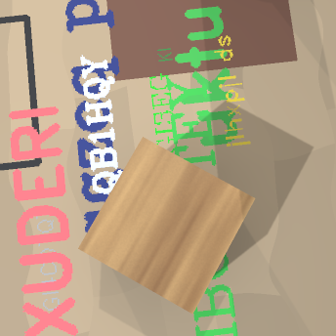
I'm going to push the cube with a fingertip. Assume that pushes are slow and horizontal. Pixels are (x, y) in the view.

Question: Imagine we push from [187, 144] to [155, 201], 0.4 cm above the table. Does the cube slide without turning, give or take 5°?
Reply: No
